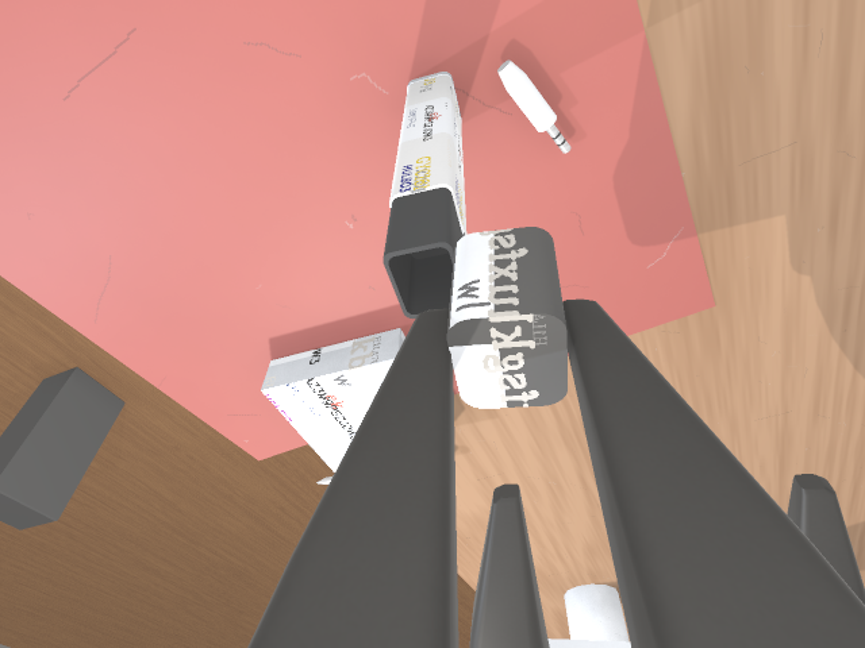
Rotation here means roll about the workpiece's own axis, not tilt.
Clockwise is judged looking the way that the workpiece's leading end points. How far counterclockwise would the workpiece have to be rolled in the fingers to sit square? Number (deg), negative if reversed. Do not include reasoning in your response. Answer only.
-4
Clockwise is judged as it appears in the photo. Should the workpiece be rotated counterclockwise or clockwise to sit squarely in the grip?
Clockwise
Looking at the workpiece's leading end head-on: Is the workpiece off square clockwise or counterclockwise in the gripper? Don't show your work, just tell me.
Clockwise
